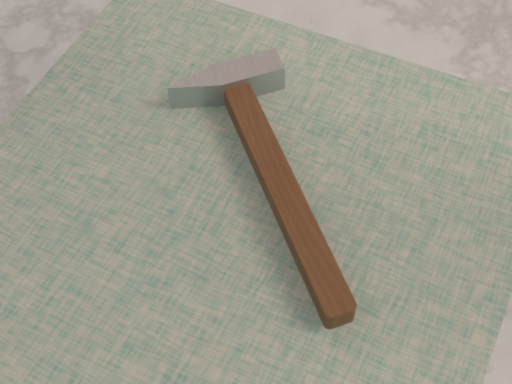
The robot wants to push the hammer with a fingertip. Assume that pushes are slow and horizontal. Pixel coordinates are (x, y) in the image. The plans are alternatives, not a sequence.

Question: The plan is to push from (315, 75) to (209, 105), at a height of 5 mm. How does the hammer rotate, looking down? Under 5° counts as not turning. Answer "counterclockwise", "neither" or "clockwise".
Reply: counterclockwise

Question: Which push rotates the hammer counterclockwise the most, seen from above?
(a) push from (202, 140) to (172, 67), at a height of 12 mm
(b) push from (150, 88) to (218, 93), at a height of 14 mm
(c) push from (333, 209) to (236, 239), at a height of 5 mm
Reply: (b)

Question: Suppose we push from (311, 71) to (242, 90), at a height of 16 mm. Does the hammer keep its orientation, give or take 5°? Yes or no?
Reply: Yes

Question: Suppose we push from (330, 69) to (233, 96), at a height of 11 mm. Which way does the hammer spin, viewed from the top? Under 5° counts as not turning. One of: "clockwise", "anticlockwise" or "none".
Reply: none
